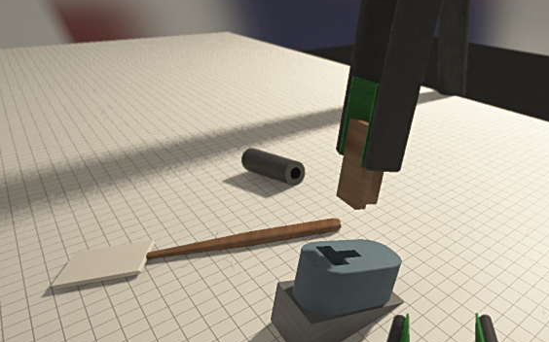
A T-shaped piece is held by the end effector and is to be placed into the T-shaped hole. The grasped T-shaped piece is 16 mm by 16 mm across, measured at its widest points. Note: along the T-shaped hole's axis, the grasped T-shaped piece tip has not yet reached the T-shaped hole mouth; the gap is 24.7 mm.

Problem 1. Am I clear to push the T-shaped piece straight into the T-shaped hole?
No. Tilt the T-shaped piece's back end 2 degrees right, pivoting on its tip. Move the T-shaped piece 2.1 mm left and 7.1 mm towards the camera. Then guide it straight in.
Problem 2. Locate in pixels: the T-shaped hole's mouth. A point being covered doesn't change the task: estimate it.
(342, 254)
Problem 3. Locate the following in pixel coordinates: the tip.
(359, 202)
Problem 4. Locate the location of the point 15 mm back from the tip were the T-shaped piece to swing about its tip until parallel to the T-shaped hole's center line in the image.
(367, 172)
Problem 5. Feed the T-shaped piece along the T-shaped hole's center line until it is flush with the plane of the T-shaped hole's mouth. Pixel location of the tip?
(347, 249)
